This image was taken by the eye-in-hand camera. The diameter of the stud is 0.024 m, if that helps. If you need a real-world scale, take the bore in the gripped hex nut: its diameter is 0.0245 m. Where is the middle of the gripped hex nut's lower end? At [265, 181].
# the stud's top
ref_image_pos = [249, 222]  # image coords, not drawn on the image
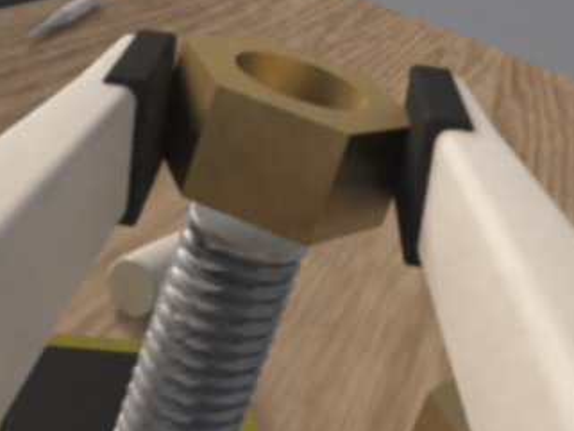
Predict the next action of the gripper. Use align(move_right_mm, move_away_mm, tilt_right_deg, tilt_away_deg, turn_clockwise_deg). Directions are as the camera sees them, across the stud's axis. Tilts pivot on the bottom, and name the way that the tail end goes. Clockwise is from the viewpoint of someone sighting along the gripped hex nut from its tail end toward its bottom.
align(-0.2, 3.7, 0, 0, 0)
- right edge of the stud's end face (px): [304, 242]
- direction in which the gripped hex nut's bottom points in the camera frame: [-0.31, 0.92, 0.23]
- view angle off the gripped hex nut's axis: 68°
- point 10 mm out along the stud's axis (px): [266, 175]
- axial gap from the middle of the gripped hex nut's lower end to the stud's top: 10.1 mm
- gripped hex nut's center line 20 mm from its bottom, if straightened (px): [300, 81]
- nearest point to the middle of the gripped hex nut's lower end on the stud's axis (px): [266, 174]
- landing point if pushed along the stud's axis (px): [247, 230]
